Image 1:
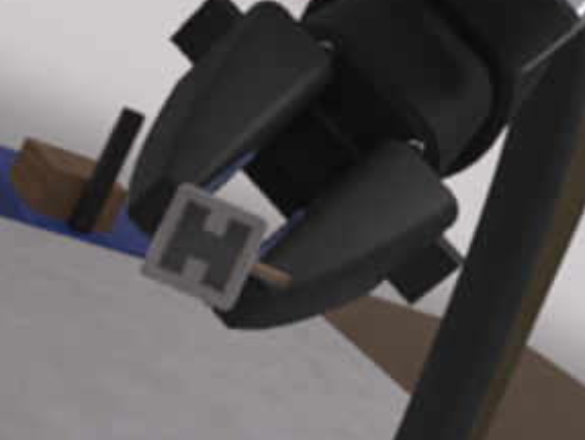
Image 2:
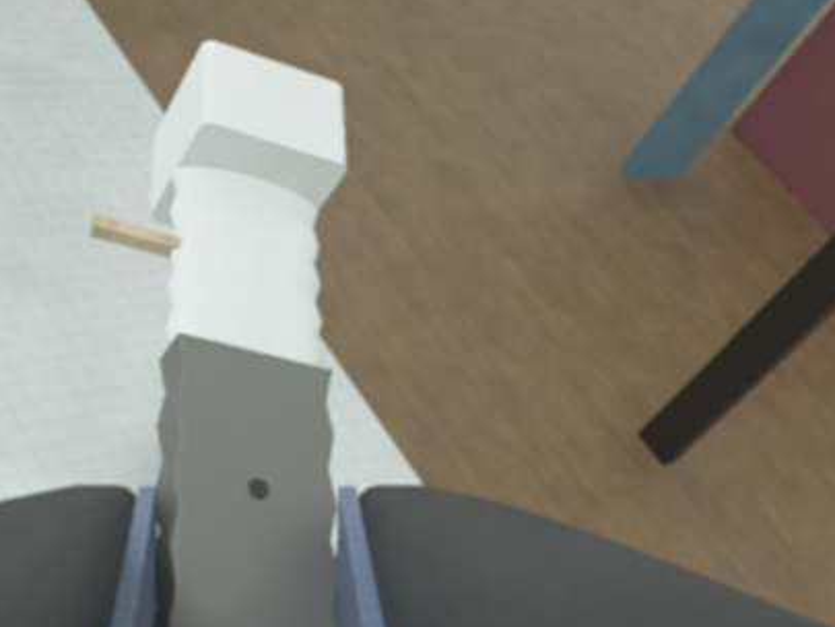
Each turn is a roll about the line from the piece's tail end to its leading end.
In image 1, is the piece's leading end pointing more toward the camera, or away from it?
toward
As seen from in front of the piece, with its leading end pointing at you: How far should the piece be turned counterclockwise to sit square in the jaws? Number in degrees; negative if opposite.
-24
